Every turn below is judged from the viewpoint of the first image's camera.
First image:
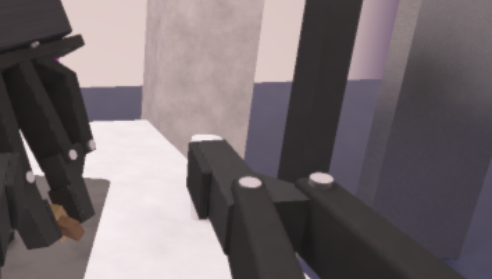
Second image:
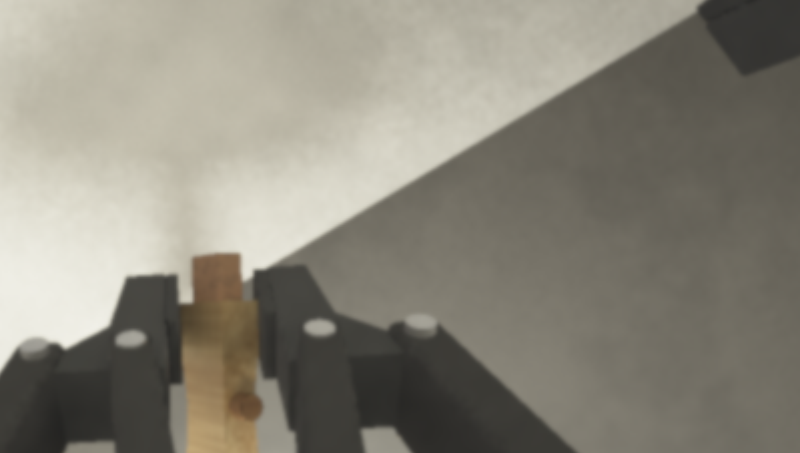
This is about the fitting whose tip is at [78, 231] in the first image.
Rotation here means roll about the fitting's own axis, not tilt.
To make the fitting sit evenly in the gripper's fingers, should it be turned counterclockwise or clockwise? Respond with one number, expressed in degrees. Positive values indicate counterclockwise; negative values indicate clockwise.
-32
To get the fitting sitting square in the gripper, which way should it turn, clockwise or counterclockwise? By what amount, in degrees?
clockwise, 32°
